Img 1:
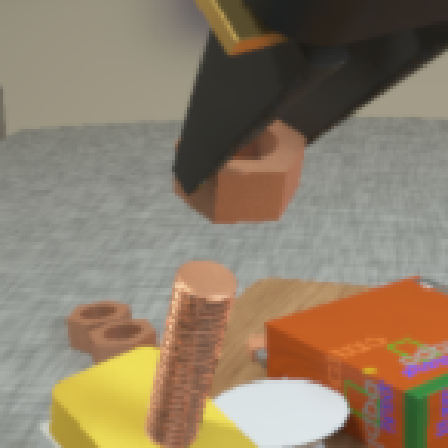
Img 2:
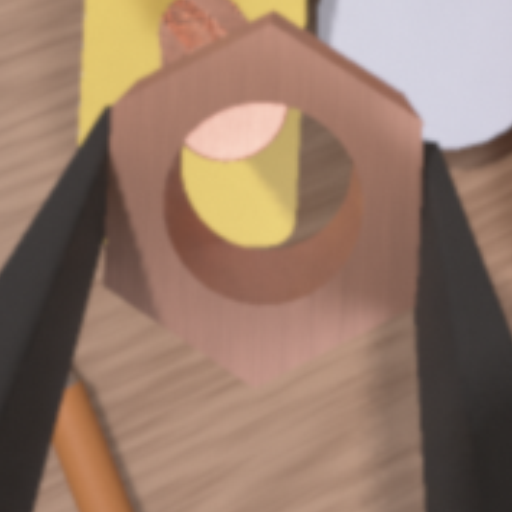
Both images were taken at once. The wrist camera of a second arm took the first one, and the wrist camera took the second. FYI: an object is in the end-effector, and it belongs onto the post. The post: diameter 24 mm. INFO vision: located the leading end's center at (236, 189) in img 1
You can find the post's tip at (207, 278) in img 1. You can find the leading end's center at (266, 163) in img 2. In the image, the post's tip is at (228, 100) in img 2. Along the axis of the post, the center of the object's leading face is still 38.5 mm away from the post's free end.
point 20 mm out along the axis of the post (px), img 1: (219, 233)
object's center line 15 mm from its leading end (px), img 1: (240, 153)
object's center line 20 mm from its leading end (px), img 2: (262, 203)
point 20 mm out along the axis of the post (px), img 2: (238, 128)
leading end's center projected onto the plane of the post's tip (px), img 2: (241, 102)
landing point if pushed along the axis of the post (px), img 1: (212, 276)
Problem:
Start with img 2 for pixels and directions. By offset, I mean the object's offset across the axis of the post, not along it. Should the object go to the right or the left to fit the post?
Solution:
It should go to the left.
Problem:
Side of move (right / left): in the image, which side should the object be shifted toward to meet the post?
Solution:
Left
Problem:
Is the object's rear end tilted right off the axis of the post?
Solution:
no
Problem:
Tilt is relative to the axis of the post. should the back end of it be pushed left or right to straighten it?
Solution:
right
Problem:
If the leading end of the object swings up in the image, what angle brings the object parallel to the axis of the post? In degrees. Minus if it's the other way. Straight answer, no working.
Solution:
3
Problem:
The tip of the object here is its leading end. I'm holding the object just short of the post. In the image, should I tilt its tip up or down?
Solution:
Up
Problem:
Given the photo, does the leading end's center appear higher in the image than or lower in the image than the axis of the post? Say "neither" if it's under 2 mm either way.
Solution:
neither
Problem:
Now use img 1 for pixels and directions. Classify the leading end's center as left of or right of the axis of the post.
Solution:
right
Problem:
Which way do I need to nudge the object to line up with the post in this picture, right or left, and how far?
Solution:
Left, 1.8 mm
